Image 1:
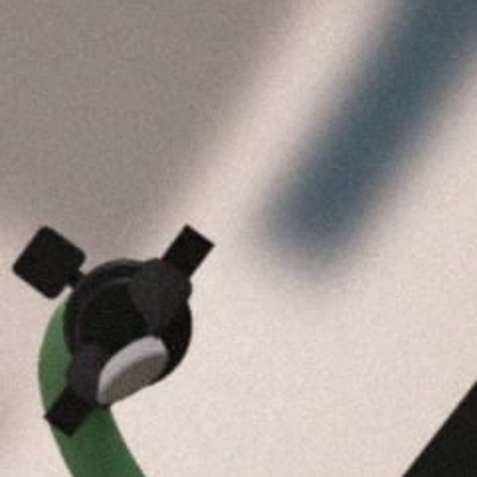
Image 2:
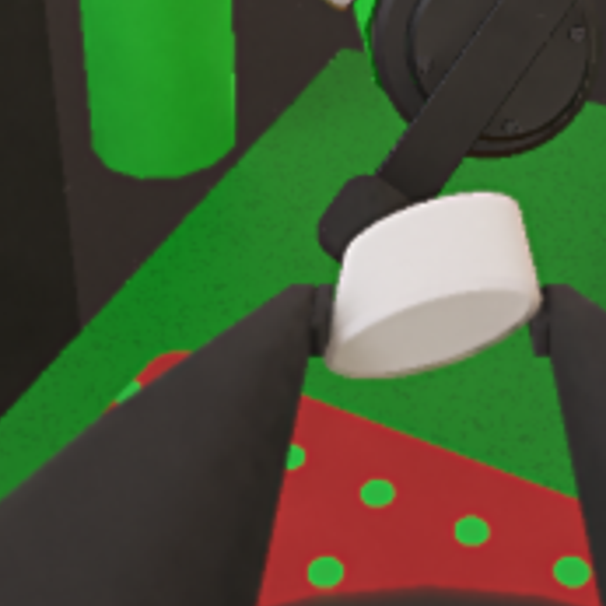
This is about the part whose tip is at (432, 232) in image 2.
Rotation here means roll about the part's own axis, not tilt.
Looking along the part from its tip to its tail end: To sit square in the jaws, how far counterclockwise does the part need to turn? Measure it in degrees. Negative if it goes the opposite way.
18
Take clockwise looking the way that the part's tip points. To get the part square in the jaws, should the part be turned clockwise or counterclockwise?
Clockwise
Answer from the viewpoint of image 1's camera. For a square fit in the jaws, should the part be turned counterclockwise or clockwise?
Counterclockwise
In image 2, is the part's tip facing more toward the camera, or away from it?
Away
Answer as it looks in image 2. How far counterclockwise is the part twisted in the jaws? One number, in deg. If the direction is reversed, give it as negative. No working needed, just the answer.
18
